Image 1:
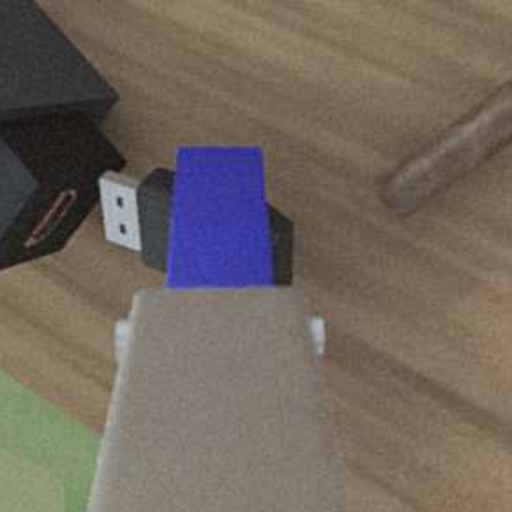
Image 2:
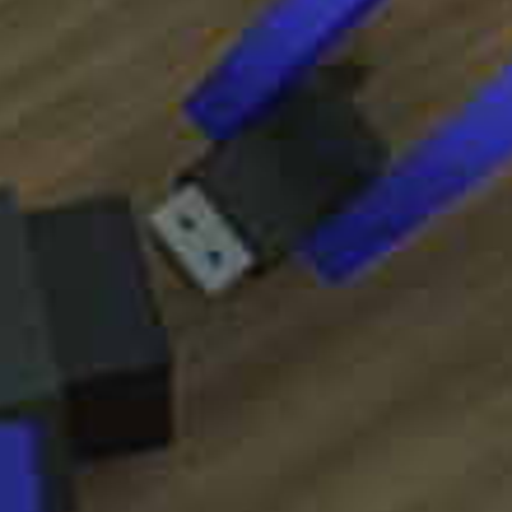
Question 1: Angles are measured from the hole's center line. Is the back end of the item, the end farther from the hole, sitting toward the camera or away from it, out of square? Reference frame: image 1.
Toward the camera

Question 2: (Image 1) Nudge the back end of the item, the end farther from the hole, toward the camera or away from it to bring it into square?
Away from it

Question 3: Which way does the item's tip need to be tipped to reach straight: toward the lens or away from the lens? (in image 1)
Toward the lens, by 17°.

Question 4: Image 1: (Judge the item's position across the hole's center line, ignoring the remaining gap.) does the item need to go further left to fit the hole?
yes

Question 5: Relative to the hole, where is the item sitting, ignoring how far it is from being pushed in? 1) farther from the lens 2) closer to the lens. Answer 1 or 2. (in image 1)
2

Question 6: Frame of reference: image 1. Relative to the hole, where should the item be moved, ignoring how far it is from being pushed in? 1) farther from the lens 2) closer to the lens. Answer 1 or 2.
1

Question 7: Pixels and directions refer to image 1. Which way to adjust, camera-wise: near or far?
Far.

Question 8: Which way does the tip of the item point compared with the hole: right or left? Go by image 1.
Left

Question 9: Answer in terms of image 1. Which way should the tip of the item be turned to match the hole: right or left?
Right

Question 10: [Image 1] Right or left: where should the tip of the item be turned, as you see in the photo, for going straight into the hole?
right

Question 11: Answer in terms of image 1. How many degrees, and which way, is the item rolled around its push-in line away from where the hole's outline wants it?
22° counterclockwise.
